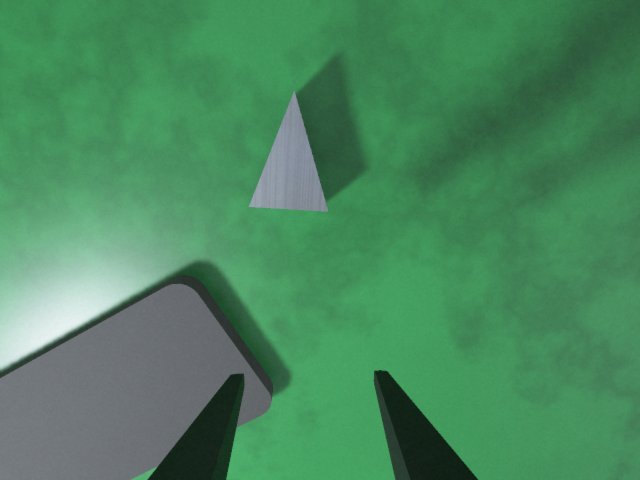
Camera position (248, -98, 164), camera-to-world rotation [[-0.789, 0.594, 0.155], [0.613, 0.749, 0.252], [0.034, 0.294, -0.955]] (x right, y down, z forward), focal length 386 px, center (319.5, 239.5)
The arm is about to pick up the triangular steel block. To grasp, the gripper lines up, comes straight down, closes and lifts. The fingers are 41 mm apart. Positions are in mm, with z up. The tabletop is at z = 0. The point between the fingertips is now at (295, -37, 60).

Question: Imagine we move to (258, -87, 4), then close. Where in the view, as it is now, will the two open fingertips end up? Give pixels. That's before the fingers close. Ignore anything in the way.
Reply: (253, 161) and (354, 160)

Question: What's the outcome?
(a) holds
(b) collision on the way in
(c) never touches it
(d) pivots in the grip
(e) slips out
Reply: a

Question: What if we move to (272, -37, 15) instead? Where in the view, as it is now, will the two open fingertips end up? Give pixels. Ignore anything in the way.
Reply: (302, 280) and (400, 279)

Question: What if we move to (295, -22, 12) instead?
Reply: (283, 331) and (375, 329)

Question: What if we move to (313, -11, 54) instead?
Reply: (256, 444) and (372, 440)

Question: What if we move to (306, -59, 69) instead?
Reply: (157, 369) and (302, 365)

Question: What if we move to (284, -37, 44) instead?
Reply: (275, 332) and (391, 330)

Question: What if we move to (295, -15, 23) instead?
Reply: (292, 357) and (389, 354)
